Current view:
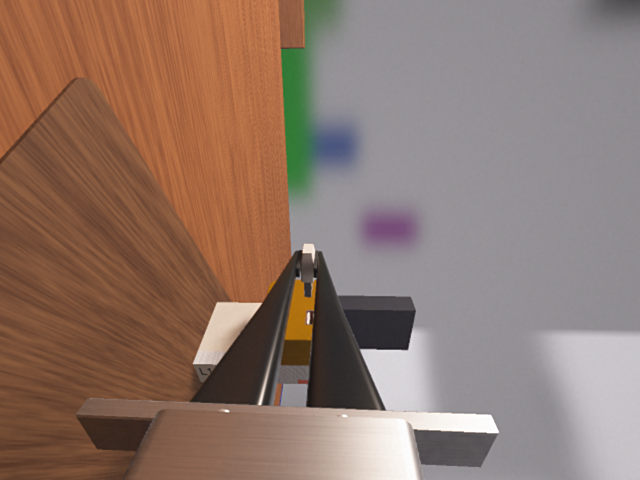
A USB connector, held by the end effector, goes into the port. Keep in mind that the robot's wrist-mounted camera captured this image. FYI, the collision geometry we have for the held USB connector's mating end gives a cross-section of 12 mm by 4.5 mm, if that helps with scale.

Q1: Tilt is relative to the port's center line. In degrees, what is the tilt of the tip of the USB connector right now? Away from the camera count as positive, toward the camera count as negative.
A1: -7°
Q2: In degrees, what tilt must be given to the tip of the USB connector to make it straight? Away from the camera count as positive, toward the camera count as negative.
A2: +7°
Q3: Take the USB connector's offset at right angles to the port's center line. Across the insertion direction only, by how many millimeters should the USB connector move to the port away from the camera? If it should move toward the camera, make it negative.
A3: +4.3 mm
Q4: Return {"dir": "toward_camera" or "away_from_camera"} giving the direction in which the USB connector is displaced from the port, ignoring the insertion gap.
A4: {"dir": "toward_camera"}
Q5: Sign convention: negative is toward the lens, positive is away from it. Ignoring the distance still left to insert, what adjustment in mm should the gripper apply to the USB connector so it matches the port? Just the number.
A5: 4.3
